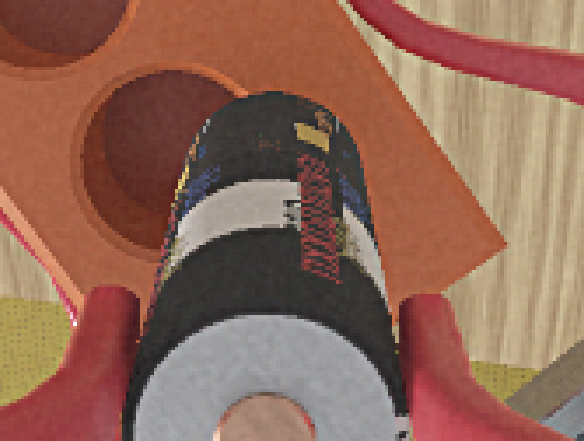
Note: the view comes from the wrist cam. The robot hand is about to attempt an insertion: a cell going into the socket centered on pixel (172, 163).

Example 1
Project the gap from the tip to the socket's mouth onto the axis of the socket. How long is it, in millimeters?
Can't tell exactly from nearly end-on: probably 0 to 18 mm. A look from the side would settle it.
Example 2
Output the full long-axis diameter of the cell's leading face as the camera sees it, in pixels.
180
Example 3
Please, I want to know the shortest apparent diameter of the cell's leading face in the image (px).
172
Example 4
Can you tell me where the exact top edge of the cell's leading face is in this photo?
[272, 90]
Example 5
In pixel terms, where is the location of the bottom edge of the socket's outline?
[174, 254]
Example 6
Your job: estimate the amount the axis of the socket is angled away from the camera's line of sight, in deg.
9
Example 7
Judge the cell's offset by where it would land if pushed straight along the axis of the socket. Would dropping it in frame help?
No
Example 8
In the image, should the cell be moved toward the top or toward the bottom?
Top
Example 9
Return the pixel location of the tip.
[273, 178]
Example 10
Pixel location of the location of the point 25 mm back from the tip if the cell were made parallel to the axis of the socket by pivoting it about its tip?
[272, 218]
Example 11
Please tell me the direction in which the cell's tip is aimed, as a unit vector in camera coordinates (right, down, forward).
[-0.04, -0.24, 0.97]
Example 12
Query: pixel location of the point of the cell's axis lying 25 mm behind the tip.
[271, 245]
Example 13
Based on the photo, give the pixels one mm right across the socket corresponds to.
8.4
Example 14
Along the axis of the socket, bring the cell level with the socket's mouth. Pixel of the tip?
[273, 171]
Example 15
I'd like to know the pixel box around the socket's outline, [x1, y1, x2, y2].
[79, 71, 265, 254]
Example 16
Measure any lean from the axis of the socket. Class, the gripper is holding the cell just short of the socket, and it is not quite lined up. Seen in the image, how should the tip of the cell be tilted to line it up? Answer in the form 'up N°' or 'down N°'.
down 6°
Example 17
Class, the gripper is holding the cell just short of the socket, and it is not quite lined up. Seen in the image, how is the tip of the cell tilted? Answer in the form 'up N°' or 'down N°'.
up 6°
